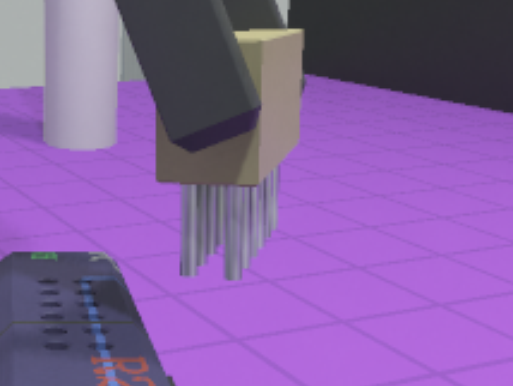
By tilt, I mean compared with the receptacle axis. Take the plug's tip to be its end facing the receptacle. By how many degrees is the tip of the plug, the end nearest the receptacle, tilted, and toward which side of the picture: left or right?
2° to the right
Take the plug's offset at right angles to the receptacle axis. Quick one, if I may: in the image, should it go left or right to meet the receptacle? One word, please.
left
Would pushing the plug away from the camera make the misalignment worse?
Yes
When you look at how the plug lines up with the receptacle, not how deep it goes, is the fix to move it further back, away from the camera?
No
